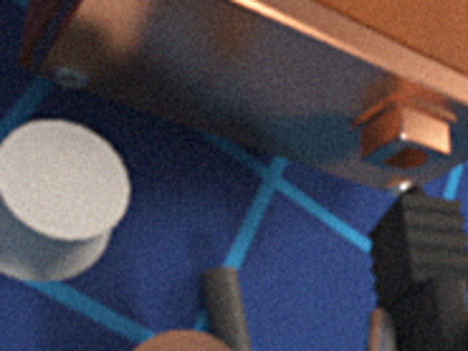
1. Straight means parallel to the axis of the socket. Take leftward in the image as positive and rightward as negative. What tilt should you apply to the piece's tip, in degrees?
-5°
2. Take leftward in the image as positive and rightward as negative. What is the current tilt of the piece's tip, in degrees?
5°
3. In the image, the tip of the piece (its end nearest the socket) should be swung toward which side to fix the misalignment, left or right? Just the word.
right
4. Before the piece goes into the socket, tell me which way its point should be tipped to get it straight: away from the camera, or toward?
Toward
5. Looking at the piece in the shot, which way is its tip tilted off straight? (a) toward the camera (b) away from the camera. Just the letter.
b
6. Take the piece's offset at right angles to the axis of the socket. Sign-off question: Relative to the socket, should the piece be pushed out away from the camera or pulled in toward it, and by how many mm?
Out away from the camera, 2.6 mm
